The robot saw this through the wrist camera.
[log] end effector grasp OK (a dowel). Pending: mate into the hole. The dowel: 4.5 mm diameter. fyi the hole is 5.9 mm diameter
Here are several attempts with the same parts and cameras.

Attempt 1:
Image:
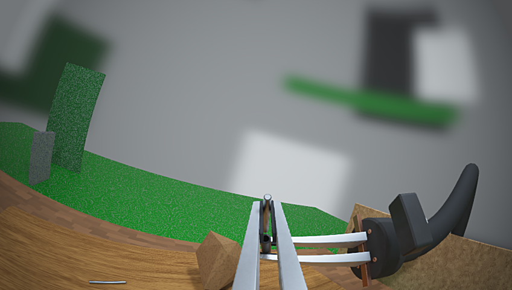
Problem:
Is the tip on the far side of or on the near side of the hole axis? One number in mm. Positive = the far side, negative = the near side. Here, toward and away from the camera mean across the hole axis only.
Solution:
3.9

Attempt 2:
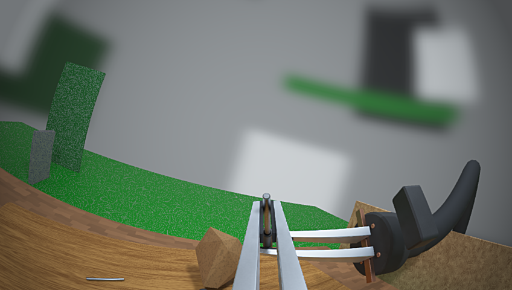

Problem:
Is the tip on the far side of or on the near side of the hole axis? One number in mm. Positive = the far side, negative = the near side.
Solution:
0.0
